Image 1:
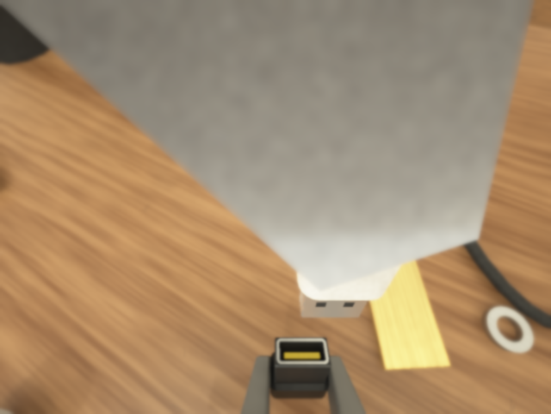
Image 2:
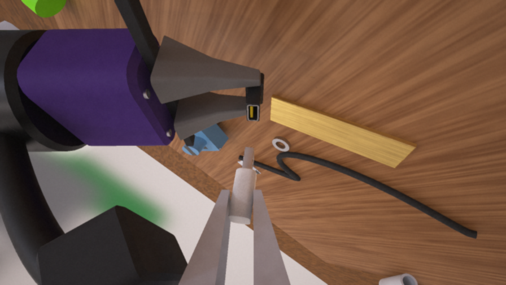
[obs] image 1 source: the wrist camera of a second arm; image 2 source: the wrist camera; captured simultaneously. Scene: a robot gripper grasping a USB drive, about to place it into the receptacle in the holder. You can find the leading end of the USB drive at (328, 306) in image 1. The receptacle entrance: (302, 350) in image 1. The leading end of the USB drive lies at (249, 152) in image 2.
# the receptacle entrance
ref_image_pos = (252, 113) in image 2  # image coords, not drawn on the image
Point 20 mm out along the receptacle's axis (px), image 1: (308, 313)
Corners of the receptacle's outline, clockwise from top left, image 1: (279, 340), (323, 340), (326, 361), (279, 361)

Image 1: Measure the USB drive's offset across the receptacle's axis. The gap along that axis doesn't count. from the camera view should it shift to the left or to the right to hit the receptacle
to the left

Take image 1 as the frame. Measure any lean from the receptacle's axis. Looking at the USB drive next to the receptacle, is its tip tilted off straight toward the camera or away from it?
Its tip is tilted off away from the camera.
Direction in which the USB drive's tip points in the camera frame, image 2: [0.13, -0.85, 0.51]
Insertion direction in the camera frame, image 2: [0.07, -0.85, 0.52]

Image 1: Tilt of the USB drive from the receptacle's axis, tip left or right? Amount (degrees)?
1 degree left
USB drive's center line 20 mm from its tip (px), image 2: (244, 189)
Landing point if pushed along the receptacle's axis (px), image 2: (252, 117)
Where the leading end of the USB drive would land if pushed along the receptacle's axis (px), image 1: (316, 351)

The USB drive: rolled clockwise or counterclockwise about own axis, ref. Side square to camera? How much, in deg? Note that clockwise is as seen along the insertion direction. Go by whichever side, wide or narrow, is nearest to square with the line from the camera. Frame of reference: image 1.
26 degrees counterclockwise

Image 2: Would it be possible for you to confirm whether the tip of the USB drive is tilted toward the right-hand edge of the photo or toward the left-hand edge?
It is tilted toward the right-hand edge.

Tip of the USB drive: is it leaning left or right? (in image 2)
Right.

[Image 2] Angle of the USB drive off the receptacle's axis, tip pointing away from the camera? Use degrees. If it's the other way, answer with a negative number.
0
